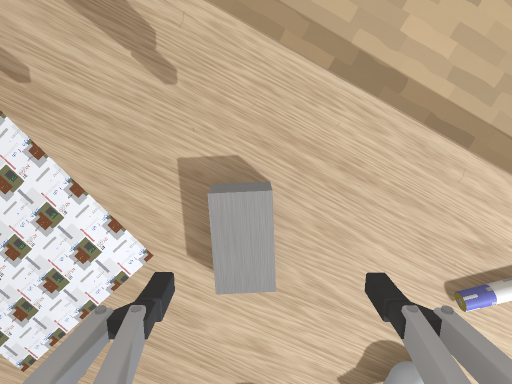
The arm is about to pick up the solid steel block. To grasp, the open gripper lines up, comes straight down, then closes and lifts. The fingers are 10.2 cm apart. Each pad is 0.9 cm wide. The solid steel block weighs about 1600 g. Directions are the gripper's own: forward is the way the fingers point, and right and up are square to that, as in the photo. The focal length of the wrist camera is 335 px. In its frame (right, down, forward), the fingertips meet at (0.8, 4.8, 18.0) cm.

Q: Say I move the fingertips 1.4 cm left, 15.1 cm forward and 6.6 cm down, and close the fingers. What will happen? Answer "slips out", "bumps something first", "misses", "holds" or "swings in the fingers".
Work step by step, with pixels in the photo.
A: Open fingertips: (197, 267) and (297, 268)
Their height above the table: 0.8 cm
Way in: clear.
The fingers overlap it by 3.0 cm from their tips.
Width at the pads: 5.7 cm
Once gripped, the pads press on it head-on.
Weight: about 1600 g
Center of mass: (243, 236), 3.8 cm horizontally from the middle of where it's gripped
That's more twist than the pads can resist.
Answer: swings in the fingers
